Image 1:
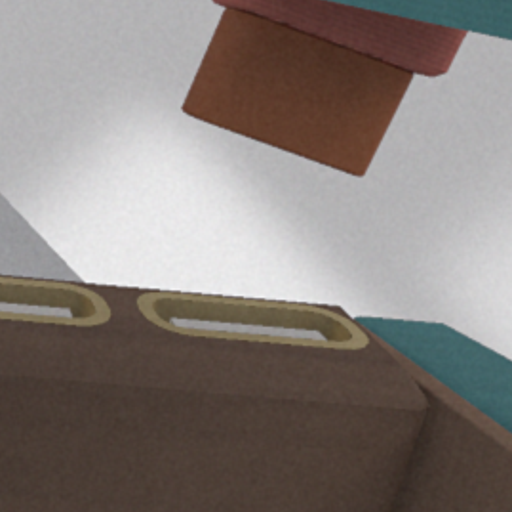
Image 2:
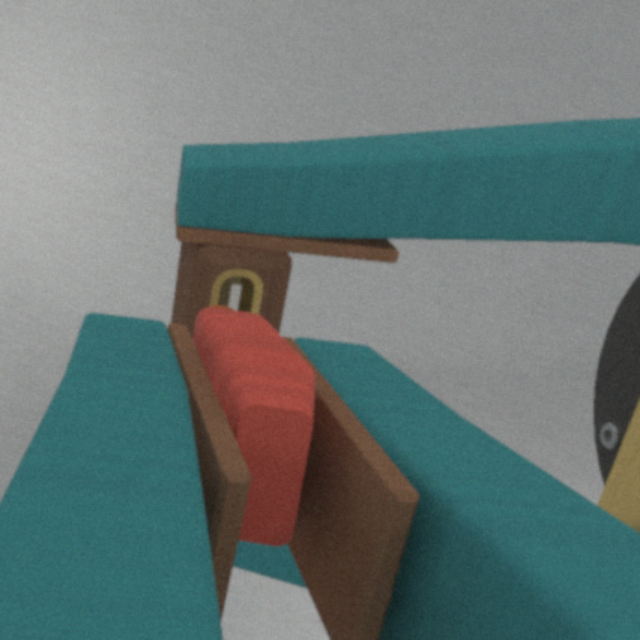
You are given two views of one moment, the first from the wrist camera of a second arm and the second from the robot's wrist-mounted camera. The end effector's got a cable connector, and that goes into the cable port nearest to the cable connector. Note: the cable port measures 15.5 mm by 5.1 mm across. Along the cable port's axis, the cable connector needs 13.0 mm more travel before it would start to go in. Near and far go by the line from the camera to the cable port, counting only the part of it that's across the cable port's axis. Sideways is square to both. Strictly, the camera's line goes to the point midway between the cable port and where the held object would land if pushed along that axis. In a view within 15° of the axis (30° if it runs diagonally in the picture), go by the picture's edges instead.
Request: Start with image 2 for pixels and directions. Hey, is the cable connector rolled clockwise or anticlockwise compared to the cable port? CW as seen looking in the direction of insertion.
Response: clockwise
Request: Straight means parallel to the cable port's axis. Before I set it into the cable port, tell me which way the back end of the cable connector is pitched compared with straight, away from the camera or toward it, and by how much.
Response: Toward the camera by 14°
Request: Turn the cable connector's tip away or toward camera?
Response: toward
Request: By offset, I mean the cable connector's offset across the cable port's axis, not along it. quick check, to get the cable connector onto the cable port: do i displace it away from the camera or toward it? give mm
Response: away from the camera, 2.7 mm
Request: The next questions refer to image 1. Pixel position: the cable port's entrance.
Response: [250, 319]
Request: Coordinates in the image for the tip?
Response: [270, 144]
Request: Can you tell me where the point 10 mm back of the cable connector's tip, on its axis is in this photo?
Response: [327, 23]
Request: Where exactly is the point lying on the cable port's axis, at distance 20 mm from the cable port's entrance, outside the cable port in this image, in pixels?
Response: [316, 70]
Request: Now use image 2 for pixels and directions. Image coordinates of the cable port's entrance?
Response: [231, 324]
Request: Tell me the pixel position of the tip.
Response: [213, 360]
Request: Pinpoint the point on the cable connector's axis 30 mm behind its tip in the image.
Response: [251, 443]
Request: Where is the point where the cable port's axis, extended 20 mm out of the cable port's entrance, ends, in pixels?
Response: [263, 393]
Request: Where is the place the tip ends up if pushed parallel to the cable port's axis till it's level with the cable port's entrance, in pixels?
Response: [198, 319]
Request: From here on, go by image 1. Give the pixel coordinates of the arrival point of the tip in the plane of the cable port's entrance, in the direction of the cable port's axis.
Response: [232, 292]
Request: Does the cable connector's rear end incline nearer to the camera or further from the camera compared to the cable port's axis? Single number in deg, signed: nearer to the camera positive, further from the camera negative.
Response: -10
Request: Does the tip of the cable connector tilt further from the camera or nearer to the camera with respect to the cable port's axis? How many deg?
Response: nearer, 10°
